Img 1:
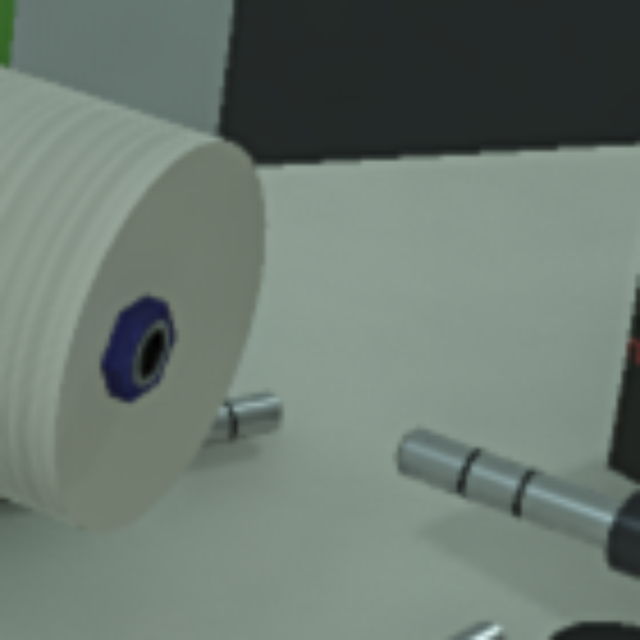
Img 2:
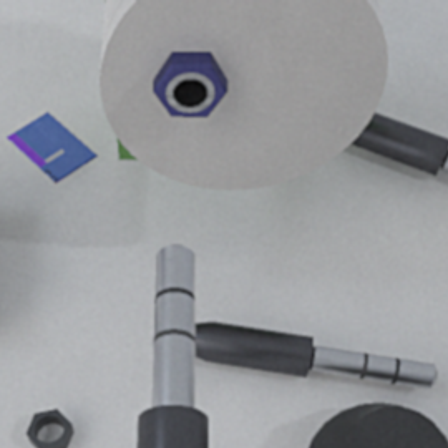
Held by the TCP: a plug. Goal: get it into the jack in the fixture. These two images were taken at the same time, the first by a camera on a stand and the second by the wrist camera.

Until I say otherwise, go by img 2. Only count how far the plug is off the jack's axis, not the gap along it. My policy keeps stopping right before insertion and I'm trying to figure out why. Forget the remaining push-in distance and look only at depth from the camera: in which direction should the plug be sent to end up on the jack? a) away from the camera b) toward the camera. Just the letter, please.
a
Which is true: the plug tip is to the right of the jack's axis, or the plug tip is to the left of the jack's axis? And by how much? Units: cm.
0.23 cm left
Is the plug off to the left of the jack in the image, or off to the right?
It's off to the left.
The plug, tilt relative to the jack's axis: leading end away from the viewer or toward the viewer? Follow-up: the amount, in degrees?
0.0°
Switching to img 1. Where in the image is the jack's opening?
(151,353)
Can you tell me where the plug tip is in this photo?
(404,449)
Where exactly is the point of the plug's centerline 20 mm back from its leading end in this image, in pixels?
(550,502)
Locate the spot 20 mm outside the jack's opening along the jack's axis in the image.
(288,403)
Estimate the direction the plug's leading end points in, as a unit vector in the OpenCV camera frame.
[-0.79, -0.30, 0.53]
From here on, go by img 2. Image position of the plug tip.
(175,252)
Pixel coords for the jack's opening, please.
(190,93)
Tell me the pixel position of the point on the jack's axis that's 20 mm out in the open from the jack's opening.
(189,174)
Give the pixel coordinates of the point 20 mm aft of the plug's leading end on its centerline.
(174,359)
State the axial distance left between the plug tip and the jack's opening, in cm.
3.75
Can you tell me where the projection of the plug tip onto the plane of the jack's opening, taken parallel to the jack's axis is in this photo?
(178,89)
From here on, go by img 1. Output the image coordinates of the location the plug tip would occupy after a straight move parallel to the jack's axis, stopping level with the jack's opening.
(143,353)
